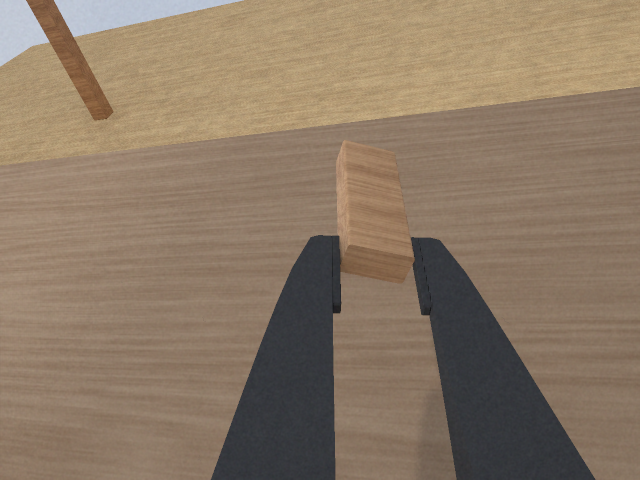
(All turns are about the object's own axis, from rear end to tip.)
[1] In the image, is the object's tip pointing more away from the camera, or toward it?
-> Away
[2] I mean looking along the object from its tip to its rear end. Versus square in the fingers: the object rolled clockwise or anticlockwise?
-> Anticlockwise
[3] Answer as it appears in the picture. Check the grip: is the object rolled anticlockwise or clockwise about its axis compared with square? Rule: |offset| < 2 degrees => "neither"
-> Clockwise
